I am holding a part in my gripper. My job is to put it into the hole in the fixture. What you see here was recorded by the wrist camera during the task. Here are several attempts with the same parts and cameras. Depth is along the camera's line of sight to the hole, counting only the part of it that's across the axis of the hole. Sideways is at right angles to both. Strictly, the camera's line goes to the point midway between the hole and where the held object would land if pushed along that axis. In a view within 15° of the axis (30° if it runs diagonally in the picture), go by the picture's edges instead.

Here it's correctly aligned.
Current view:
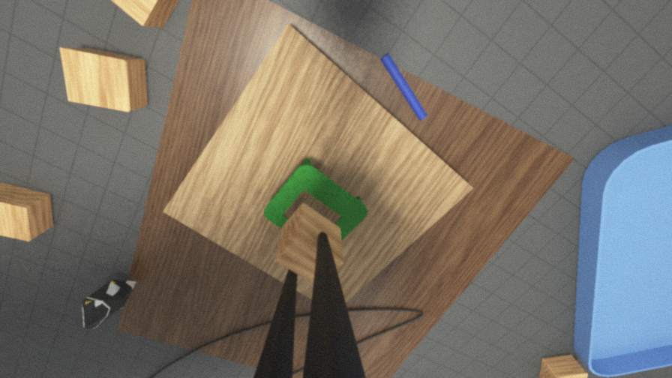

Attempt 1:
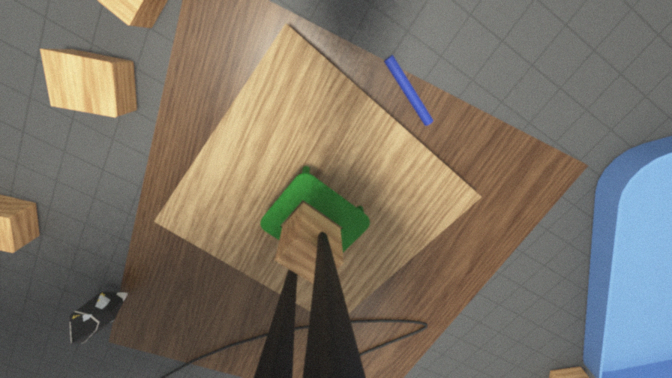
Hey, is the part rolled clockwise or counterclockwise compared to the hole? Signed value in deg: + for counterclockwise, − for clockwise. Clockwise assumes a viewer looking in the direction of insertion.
0.0

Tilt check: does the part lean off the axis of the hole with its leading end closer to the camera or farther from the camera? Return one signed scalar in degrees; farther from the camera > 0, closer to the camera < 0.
0.0

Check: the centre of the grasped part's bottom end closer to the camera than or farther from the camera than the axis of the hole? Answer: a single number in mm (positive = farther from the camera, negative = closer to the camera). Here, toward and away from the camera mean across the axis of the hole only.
-0.8

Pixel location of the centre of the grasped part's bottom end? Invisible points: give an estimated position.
(311, 226)

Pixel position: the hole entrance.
(311, 227)

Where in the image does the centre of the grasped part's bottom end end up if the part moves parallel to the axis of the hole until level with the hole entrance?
(311, 226)

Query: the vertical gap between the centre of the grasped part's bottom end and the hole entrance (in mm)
0.2

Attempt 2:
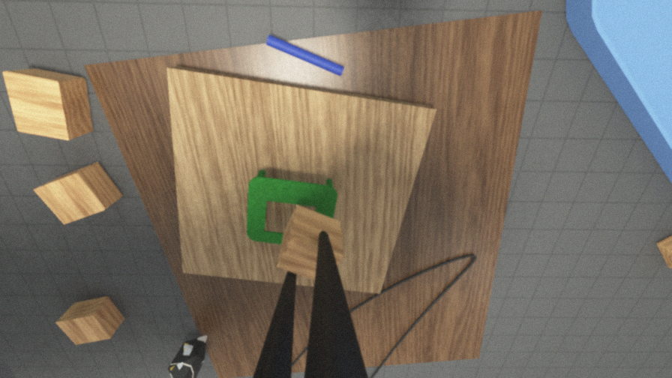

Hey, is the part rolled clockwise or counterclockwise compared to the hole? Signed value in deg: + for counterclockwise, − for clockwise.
-16.0

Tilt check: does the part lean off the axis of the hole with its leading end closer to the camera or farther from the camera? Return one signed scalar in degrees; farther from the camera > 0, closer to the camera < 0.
1.1

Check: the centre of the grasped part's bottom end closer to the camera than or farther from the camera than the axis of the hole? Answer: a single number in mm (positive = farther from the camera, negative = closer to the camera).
-4.2

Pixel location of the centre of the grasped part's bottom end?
(312, 226)

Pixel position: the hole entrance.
(289, 219)

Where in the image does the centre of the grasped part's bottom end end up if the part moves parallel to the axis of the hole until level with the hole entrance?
(312, 217)

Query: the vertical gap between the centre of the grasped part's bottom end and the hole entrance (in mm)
11.0

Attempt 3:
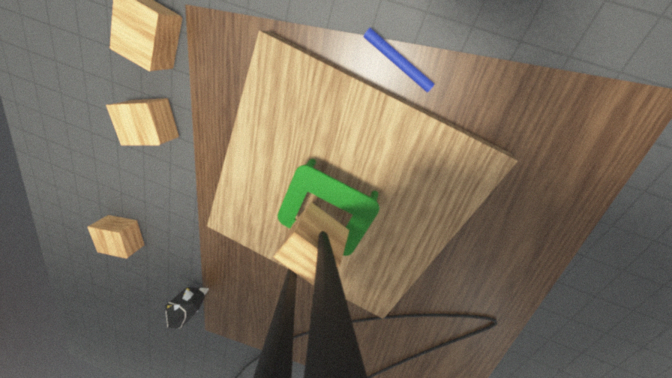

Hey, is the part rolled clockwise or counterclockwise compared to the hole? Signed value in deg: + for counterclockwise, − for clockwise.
-11.9

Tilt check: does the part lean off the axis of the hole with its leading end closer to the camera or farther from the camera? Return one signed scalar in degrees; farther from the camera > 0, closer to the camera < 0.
2.1

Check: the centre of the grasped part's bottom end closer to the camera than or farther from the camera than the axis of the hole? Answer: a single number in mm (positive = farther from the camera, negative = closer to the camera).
2.5

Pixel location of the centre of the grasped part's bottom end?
(320, 226)

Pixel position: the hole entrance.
(322, 217)

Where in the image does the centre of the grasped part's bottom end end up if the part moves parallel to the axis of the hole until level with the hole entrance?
(323, 221)

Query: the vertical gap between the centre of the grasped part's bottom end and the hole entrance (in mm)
7.0

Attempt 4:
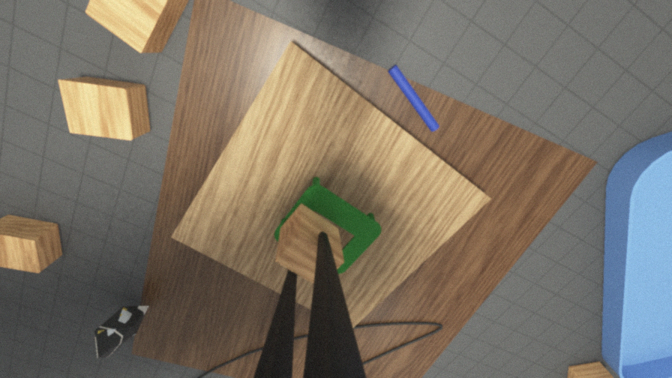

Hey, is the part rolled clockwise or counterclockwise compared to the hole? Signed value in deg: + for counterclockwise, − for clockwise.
-3.0

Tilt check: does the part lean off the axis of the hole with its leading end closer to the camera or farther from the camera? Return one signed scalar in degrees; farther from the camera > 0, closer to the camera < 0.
1.4

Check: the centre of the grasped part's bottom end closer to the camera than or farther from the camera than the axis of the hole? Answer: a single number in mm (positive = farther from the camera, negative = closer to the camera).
-7.7

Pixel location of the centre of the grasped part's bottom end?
(309, 227)

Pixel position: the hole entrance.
(324, 236)

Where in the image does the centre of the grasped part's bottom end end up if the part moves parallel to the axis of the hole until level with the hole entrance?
(309, 226)

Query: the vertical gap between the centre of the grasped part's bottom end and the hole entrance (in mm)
0.9

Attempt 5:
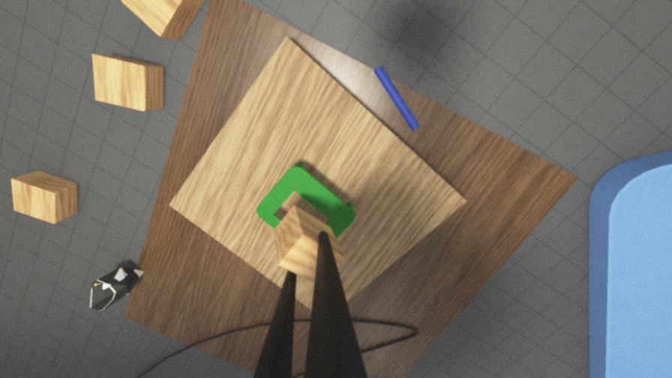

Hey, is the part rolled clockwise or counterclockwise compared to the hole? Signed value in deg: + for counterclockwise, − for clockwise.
1.0

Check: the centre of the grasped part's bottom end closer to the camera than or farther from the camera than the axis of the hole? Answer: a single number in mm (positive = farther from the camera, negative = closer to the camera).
-3.2

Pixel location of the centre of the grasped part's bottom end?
(302, 228)

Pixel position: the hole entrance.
(301, 217)

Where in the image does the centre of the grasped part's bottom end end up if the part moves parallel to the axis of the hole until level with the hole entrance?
(307, 214)

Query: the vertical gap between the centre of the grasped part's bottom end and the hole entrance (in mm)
20.1

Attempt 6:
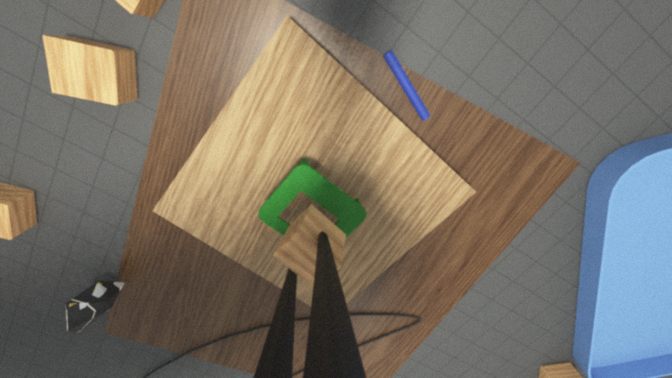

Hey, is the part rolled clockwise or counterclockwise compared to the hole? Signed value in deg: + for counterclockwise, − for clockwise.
-1.7

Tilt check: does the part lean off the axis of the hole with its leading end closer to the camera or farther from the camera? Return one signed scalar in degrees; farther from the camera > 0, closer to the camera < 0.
4.2

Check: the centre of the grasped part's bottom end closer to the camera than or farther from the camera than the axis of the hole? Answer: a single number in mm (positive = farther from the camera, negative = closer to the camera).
4.7

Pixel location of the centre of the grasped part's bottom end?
(317, 229)

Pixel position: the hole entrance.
(308, 218)

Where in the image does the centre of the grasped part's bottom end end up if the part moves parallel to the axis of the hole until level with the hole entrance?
(317, 224)

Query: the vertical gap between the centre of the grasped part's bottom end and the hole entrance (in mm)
5.8

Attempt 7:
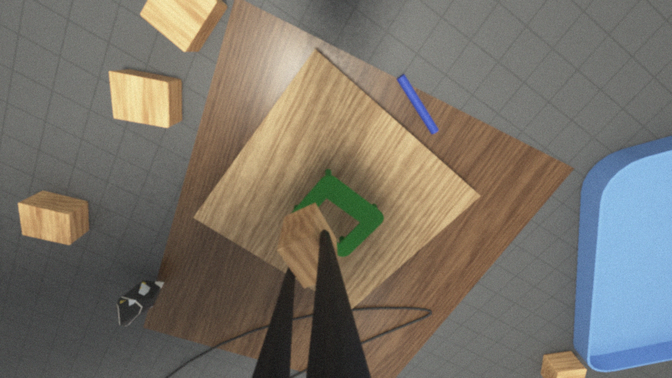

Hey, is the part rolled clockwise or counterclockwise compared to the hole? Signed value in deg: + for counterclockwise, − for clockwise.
-24.4

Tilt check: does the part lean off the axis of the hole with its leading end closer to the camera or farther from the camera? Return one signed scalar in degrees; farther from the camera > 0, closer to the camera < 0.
0.0

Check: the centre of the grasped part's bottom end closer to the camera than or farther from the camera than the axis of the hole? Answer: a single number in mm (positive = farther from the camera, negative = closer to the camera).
-12.8

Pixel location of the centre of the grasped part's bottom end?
(310, 227)

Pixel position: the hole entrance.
(333, 222)

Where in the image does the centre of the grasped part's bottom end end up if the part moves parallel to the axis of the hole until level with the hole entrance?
(312, 207)

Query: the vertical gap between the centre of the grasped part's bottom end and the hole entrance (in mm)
27.2
